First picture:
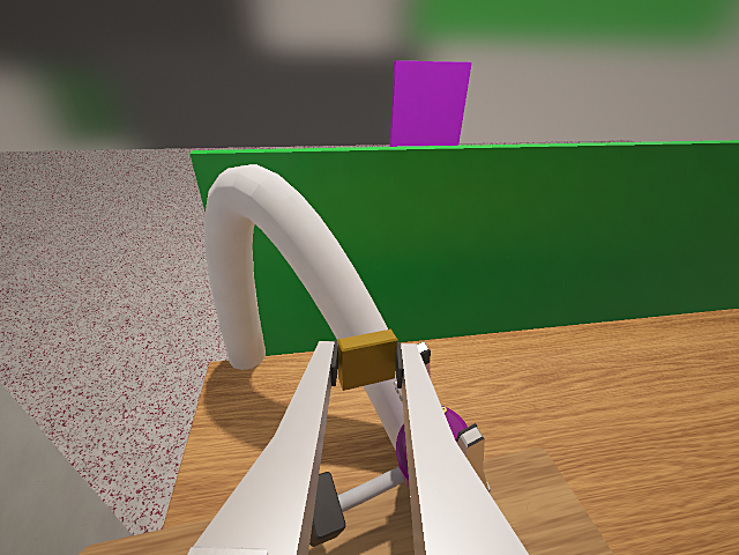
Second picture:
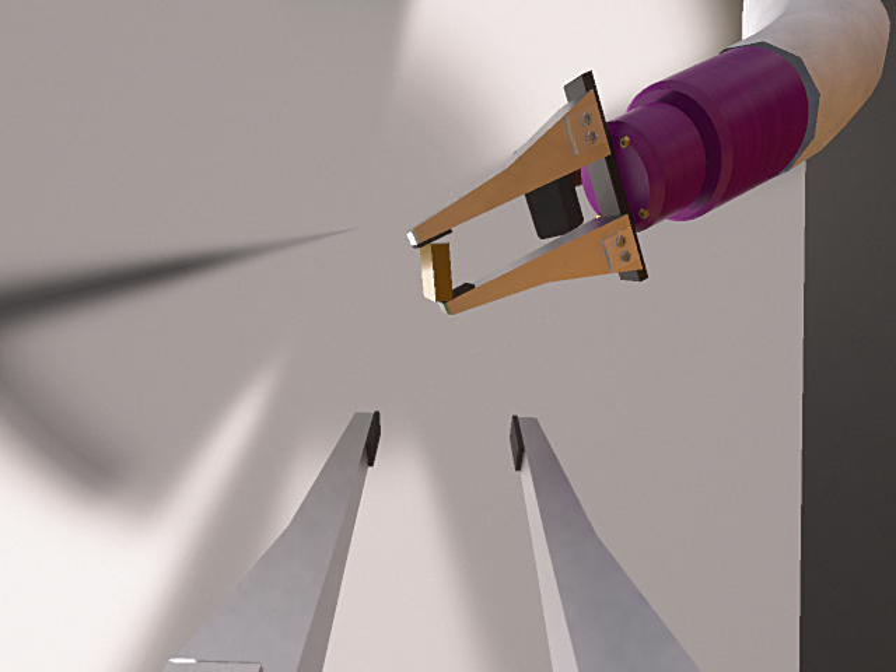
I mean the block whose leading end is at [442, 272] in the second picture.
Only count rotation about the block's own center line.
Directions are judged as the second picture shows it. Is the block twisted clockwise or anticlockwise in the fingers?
Clockwise
